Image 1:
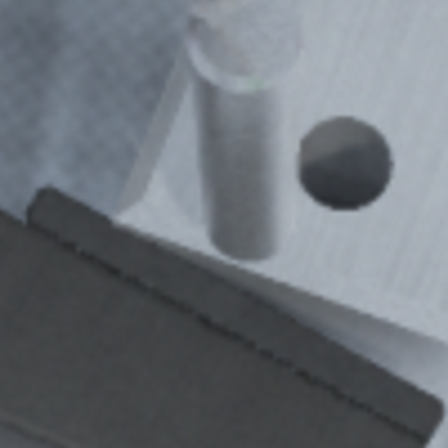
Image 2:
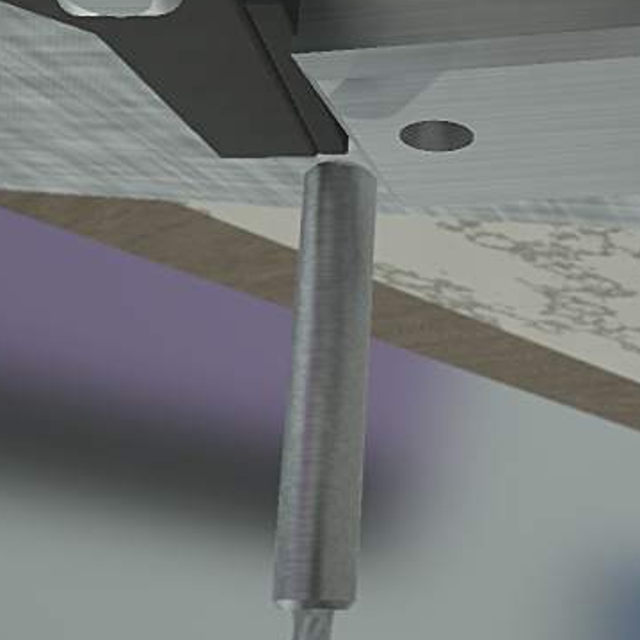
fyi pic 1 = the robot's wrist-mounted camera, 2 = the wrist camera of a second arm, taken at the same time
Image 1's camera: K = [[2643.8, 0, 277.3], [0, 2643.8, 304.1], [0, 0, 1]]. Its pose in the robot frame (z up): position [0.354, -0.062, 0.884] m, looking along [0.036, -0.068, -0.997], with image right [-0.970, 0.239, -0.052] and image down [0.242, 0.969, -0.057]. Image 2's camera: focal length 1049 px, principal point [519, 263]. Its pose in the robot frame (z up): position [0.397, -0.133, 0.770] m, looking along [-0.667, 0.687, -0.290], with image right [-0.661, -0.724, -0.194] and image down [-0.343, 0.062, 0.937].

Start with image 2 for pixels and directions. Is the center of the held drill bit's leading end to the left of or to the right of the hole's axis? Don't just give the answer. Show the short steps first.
Leading end at [341, 172], hole at [436, 136]
Gap along the axis ≈ 3.8 mm
Pushed straight in, it lands at [344, 121]
Its miss has a component of 93.2 px left
Scale that way ≈ 14.38 px/mm
Offset = 93.2 / 14.38 = 6.5 mm
So: left

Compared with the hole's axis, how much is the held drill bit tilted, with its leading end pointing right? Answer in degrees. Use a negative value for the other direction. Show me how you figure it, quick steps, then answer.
Leading end at [341, 172]
20 mm back along its center line: [322, 469]
If it were straight, that would be at [327, 471]
The difference has a component of 4.1 px left
At about 16.45 px/mm, that's 4.1 / 16.45 = 0.2 mm
Its rear end leans asin(0.2 / 20) = 1° that way, so its leading end points right
So: 1

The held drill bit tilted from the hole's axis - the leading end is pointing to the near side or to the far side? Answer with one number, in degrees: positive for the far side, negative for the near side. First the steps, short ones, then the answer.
If it were straight, the held drill bit would be seen about 68° from end-on
It's seen about 66° from end-on
Its rear end leans 68 - 66 = 2° to the near side, so its leading end points to the far side
So: 2
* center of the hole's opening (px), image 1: [344, 163]
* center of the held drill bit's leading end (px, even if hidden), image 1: [249, 219]
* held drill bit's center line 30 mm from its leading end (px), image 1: [243, 17]
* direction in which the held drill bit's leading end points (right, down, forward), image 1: [0.00, 0.25, 0.97]
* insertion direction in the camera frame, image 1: [-0.04, 0.24, 0.97]
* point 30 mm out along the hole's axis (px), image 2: [428, 576]
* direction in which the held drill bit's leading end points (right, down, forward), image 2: [0.00, -0.94, 0.34]
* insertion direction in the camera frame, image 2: [-0.01, -0.95, 0.31]
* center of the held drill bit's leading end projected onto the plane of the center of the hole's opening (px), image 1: [247, 238]

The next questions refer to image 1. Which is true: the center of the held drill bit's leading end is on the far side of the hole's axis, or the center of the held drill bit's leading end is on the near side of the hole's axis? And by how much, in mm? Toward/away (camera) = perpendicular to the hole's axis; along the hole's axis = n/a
near side, 5.0 mm

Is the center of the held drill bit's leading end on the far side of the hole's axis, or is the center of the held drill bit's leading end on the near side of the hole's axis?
near side
